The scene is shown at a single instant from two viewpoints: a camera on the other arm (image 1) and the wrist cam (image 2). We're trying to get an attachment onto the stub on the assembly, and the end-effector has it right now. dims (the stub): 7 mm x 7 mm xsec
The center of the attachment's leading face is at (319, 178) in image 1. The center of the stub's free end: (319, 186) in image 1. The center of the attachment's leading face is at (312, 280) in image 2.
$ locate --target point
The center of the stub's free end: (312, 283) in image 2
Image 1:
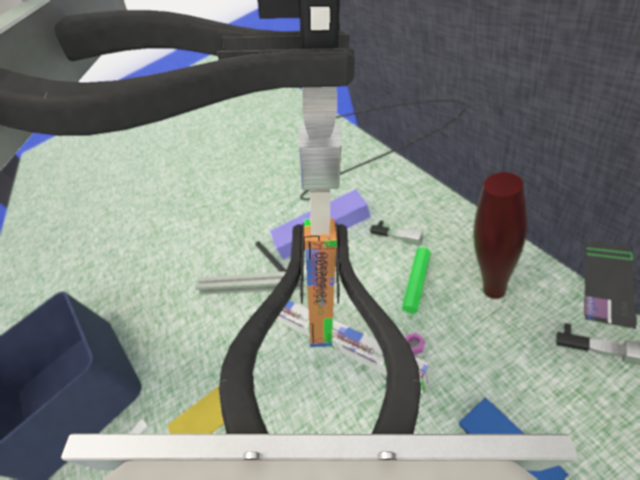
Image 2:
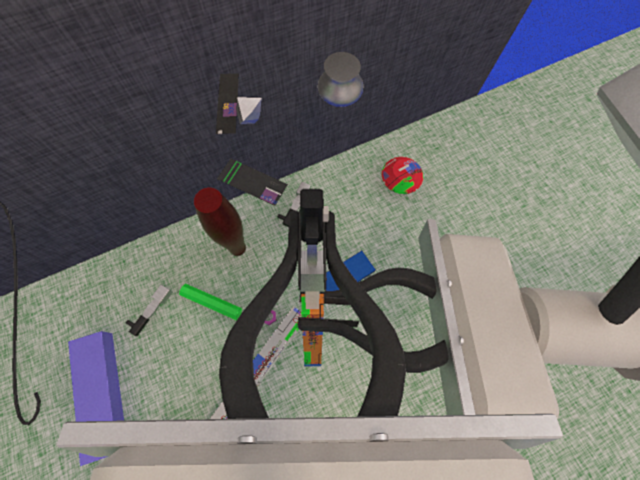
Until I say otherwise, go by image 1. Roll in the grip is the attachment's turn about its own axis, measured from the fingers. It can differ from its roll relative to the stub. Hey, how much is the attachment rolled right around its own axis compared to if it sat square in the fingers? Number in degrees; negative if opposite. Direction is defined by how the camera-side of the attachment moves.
0
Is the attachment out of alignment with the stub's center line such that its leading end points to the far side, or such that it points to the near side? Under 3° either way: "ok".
ok
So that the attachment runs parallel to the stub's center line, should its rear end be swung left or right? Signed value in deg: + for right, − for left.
0
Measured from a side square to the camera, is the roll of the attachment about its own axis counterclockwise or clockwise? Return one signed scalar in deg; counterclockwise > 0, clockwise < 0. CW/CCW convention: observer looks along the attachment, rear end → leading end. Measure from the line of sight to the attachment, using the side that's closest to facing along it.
3
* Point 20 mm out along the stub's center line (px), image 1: (319, 134)
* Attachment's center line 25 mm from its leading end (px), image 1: (319, 109)
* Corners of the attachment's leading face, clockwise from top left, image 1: (300, 167), (336, 166), (339, 189), (301, 190)
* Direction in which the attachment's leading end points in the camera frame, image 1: [0.00, 0.68, 0.74]
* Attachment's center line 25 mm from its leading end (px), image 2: (312, 251)
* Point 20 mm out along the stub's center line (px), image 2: (312, 261)
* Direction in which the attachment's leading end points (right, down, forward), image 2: [-0.01, 0.60, 0.80]
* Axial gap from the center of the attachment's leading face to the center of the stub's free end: 3 mm
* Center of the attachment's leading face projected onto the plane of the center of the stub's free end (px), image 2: (312, 283)
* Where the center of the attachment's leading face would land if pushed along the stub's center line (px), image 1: (319, 186)
